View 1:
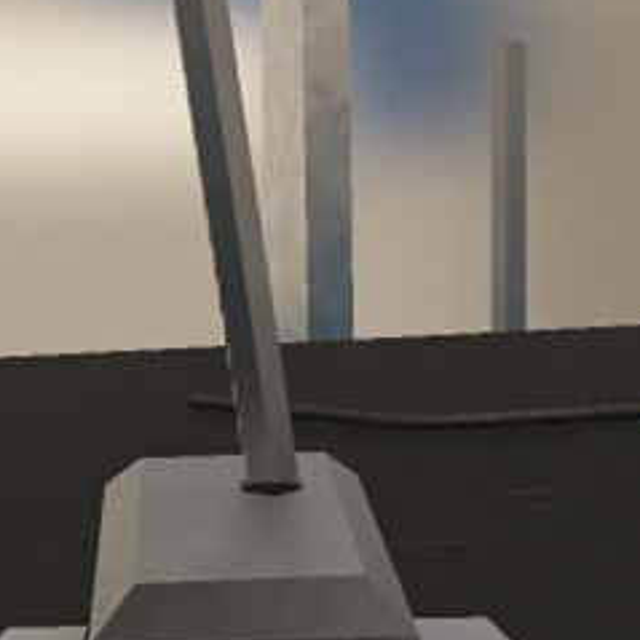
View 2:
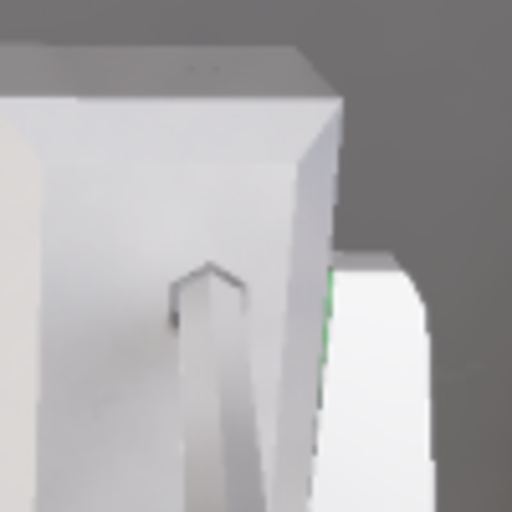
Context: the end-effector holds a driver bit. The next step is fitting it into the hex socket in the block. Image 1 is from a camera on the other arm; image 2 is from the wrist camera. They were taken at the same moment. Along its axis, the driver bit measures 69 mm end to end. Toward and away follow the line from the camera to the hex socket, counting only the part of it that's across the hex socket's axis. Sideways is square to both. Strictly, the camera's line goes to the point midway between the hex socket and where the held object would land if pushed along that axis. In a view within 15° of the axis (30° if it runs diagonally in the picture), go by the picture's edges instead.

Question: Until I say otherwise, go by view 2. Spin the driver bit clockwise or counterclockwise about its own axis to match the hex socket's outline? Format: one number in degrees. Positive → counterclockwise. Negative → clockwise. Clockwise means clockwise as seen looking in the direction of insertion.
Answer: -4
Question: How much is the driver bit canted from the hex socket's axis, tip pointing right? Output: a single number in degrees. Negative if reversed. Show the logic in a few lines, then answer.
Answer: Tip at x=210, y=307
20 mm back along its center line: x=219, y=439
If it were straight, that would be at x=279, y=442
The difference has a component of 51.8 px left
At about 24.81 px/mm, that's 51.8 / 24.81 = 2.1 mm
Its back end leans asin(2.1 / 20) = 6° that way, so its tip points right
Answer: 6
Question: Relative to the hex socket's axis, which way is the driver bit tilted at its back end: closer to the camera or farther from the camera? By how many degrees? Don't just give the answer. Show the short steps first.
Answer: Tip at x=210, y=307
20 mm back along its center line: x=219, y=439
If it were straight, that would be at x=279, y=442
The difference has a component of 30.7 px closer to the camera
At about 23.02 px/mm, that's 30.7 / 23.02 = 1.3 mm
Its back end leans asin(1.3 / 20) = 4° that way, so its tip points farther from the camera
Answer: Closer, 4 degrees
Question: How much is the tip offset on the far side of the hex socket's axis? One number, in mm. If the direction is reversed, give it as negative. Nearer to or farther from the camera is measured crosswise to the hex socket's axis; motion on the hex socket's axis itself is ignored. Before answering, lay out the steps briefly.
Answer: View 2: tip at x=210, y=307, hex socket at x=207, y=307
View 1: tip at x=272, y=477, hex socket at x=272, y=485
Let g be the gap along the axis, d the offset away from view 2's camera, and s the offset to the right in view 2
s ≈ 0.1 mm
In view 2 it looks 0.1 mm out along the axis: 0.31 g + 0.95 d = 0.1
In view 1 it looks 0.5 mm out along the axis: 0.95 g - 0.25 d + 0.17 s = 0.5
Solving: g = 0.5 mm, d = -0.1 mm
Answer: -0.1
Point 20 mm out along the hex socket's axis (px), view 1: x=264, y=156
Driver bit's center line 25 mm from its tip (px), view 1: x=209, y=65
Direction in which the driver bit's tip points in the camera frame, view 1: [0.15, 0.96, 0.23]
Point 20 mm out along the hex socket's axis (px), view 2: x=276, y=441
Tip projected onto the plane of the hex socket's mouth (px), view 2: x=208, y=305
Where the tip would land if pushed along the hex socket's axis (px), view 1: x=272, y=484
